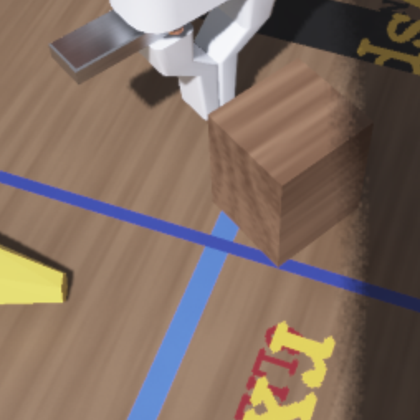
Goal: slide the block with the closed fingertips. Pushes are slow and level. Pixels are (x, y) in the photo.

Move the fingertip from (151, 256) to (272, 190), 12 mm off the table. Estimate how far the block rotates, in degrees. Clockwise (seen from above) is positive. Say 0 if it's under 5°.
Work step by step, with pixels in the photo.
In the photo, it goes mostly right.
The center of mass is at (287, 164). Projected to the push's height, it's at (286, 183).
The push's line passes through the center of mass.
Pushing right, through the center of mass, slides it with almost no turn.
Answer: 0
